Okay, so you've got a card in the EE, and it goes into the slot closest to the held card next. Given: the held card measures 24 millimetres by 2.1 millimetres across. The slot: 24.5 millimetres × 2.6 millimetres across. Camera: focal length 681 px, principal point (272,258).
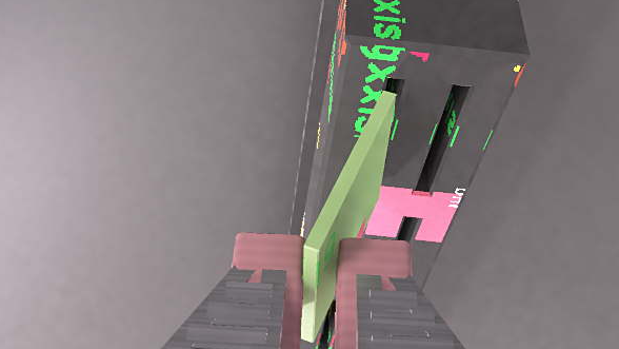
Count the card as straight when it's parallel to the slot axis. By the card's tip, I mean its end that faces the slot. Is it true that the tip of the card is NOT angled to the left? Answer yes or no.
yes
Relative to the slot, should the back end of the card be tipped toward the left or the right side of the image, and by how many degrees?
Toward the right side, 19 degrees
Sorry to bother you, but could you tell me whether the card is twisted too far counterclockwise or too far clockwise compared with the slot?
Counterclockwise
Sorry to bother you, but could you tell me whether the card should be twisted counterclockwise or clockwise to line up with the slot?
Clockwise
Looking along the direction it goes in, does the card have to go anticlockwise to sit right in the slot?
No
